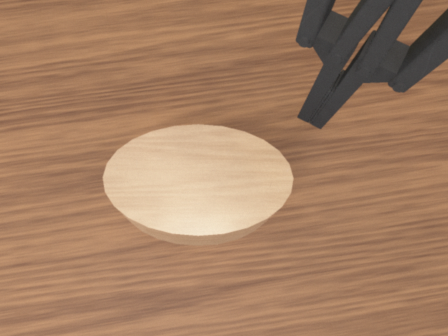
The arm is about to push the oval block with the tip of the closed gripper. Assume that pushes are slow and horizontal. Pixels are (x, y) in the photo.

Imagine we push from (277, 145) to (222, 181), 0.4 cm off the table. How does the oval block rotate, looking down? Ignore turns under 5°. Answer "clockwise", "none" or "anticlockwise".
none
